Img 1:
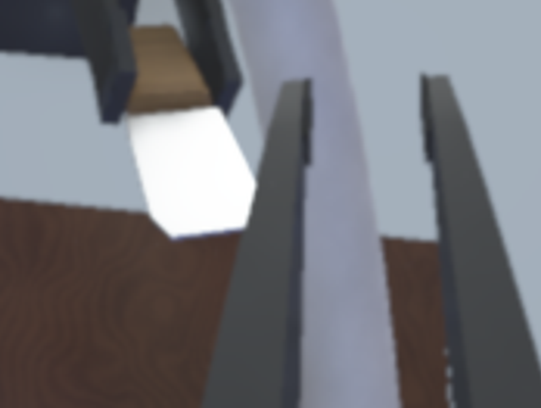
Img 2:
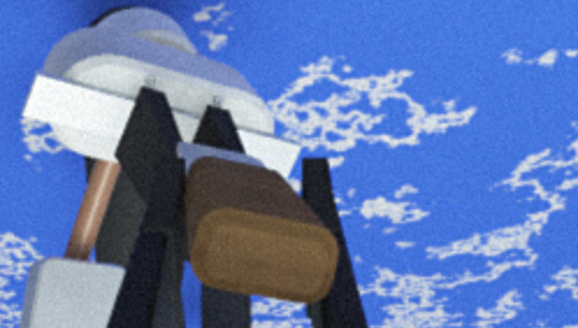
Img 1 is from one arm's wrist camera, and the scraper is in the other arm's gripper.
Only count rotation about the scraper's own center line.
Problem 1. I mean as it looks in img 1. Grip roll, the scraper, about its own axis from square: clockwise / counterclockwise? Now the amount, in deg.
Counterclockwise, 13°
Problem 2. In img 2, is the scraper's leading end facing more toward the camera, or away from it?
Away
